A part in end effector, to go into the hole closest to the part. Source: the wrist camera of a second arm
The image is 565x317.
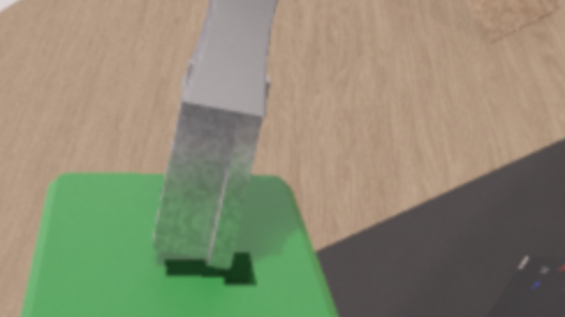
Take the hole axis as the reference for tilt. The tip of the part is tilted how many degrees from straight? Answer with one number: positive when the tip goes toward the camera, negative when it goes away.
+5°
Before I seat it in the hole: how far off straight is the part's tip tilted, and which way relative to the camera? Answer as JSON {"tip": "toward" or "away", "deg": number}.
{"tip": "toward", "deg": 5}
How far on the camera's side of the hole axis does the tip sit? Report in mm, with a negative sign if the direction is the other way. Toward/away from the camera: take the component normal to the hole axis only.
-0.8
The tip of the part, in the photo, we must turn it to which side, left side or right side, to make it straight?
right
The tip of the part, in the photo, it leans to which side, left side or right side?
left
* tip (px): (190, 251)
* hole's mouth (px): (209, 268)
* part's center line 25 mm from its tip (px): (240, 10)
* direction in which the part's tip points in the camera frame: [-0.18, 0.95, 0.26]
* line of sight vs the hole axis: 68°
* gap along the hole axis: 1.5 mm
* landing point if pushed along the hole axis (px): (189, 264)
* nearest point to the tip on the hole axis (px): (209, 254)
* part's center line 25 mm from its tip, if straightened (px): (196, 8)
